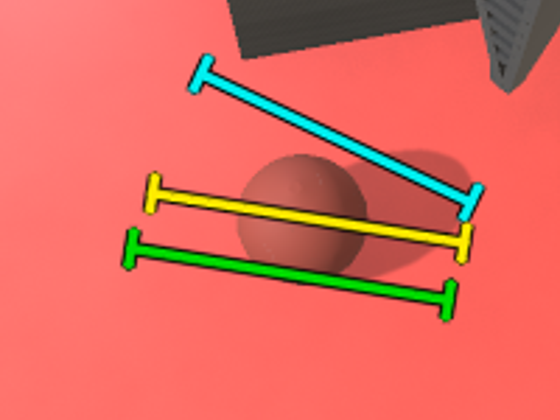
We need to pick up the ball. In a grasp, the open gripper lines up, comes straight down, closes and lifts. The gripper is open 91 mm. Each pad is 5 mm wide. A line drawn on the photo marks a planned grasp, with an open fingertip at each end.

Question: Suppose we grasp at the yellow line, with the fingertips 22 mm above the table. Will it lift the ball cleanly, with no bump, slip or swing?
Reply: Yes.
